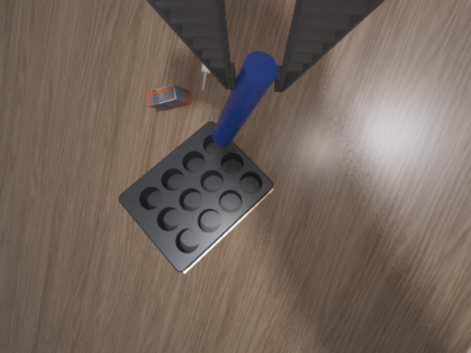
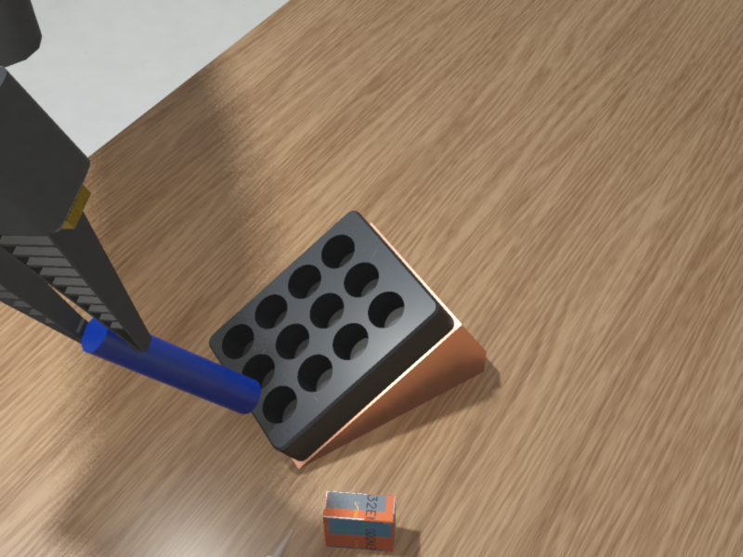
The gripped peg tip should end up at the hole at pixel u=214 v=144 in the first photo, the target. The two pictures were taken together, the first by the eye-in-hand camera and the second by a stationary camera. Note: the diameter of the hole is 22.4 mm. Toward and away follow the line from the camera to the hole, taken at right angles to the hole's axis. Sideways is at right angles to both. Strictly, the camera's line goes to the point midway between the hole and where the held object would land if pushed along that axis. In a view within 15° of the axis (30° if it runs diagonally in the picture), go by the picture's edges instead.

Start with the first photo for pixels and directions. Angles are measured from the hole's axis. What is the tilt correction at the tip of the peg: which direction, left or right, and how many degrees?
Right, 14°

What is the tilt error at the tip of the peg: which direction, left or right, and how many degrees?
Left, 14°

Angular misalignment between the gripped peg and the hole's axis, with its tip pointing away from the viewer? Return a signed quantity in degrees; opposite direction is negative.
+2

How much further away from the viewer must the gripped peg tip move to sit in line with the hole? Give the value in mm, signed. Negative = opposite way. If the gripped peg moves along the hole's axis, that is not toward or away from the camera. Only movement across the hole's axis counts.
-0.1

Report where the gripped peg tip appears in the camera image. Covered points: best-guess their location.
[222, 135]

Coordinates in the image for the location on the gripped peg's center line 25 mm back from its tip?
[228, 124]

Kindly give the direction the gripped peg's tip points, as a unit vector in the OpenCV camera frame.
[-0.26, 0.22, 0.94]

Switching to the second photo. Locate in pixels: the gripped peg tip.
[247, 396]

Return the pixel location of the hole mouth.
[279, 404]

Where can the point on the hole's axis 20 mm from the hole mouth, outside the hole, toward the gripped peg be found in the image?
[261, 393]

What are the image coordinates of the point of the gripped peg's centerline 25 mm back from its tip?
[214, 382]

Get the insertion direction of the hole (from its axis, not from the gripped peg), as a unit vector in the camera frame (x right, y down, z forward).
[0.42, 0.41, 0.81]

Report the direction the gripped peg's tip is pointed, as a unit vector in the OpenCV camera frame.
[0.62, 0.38, 0.68]

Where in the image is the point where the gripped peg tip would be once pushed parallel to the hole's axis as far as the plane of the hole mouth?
[265, 407]

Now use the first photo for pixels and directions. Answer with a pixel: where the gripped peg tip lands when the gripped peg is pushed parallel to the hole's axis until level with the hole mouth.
[223, 143]

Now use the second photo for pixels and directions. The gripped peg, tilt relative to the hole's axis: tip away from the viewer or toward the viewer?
toward

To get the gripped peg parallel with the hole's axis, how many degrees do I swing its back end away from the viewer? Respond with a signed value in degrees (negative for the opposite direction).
-13
